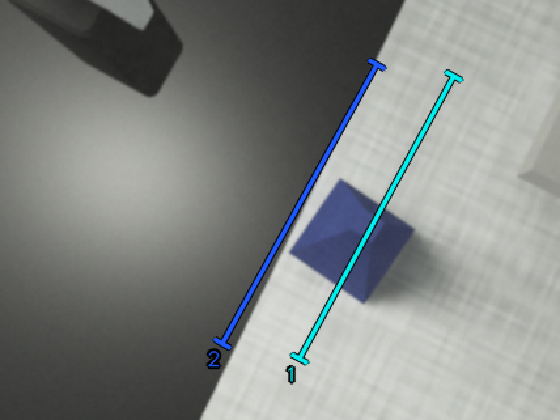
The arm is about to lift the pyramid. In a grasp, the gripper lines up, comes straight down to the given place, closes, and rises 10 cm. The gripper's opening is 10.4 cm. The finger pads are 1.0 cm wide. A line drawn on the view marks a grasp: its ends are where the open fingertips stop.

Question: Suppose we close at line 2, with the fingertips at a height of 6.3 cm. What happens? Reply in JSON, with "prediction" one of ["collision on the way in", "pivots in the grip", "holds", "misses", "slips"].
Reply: {"prediction": "misses"}
